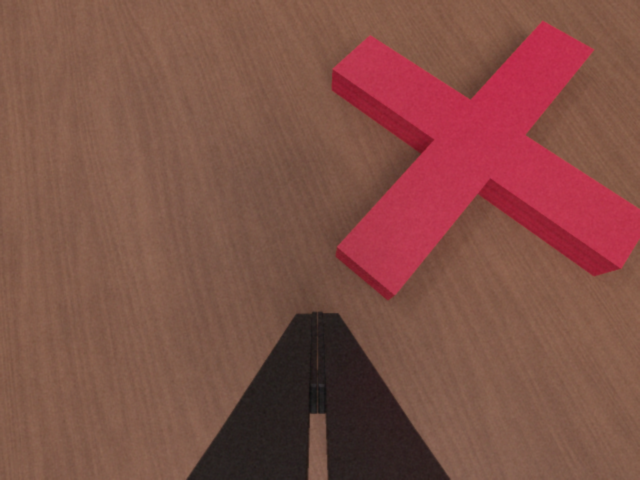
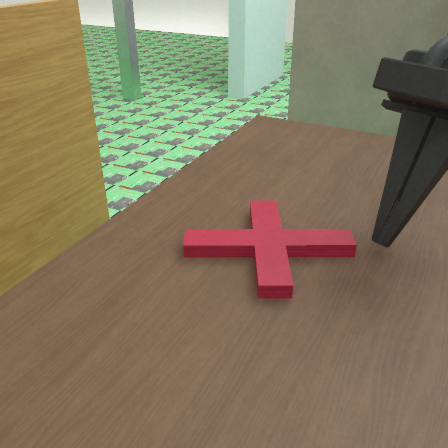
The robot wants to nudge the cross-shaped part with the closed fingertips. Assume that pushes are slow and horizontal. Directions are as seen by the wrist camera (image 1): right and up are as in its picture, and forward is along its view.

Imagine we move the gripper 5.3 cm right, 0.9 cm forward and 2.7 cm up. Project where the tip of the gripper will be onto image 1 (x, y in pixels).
[454, 246]

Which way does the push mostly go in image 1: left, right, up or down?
right

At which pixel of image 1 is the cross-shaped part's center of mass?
[473, 146]

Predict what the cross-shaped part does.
It slides, and turns counterclockwise by about 15° (seen from above).
